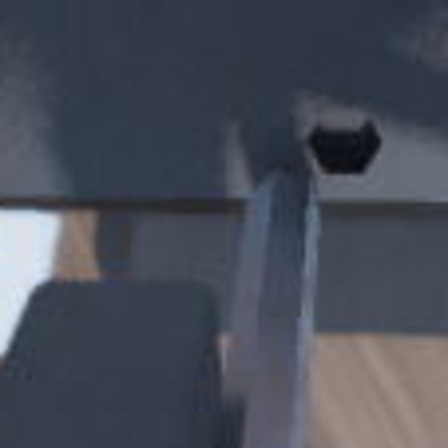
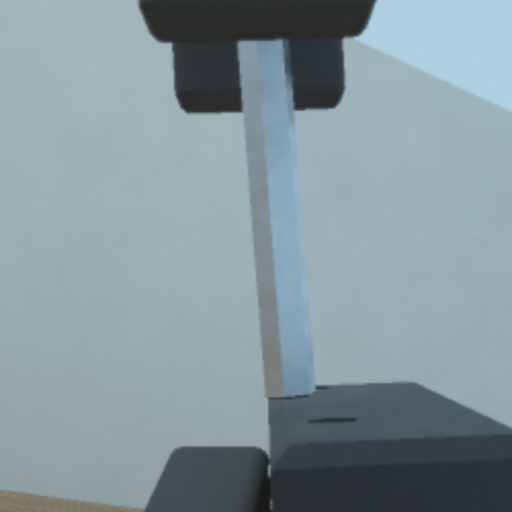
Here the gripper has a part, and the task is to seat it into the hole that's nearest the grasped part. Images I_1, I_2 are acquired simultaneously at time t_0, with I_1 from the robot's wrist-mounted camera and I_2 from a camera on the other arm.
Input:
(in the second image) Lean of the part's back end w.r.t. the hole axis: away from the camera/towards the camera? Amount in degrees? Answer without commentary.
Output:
Towards, 1°
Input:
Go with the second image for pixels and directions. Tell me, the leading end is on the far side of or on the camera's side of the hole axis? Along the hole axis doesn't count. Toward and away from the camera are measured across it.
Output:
Far side
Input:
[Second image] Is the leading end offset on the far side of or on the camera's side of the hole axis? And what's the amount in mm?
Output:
Far side, 3.9 mm
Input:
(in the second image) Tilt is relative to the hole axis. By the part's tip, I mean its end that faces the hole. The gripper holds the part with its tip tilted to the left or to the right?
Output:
The tip is tilted to the right.
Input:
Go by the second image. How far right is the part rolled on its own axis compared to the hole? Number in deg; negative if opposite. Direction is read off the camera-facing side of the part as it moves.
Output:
-15
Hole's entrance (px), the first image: (344, 142)
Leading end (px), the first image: (284, 202)
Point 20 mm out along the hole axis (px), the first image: (334, 246)
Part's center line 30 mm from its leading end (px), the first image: (263, 413)
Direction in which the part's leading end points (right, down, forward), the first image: [-0.01, -0.26, 0.97]
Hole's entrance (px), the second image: (333, 420)
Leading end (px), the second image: (291, 397)
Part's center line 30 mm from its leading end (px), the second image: (266, 83)
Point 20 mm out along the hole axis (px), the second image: (326, 204)
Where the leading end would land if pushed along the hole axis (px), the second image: (291, 417)
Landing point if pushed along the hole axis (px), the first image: (286, 192)
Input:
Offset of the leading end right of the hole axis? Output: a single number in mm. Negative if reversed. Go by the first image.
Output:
-3.5
